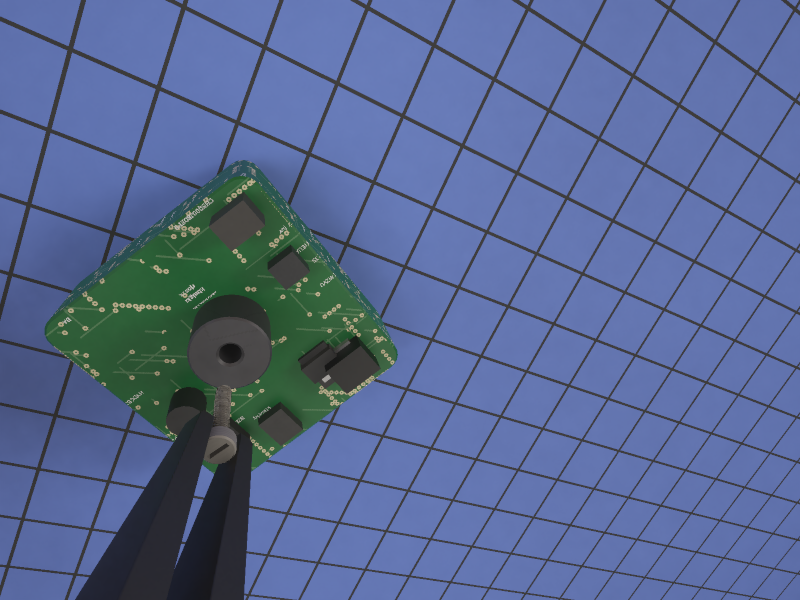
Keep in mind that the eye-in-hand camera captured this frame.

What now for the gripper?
Move the held bolt 1 mm right and 5 mm towards the camera. Then guide it straight in.
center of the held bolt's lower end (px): (223, 391)
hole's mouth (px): (230, 354)
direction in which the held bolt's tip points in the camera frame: [-0.24, -0.38, 0.89]
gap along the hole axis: 5 mm
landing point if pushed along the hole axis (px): (225, 378)
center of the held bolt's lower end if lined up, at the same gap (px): (229, 366)
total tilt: 0°
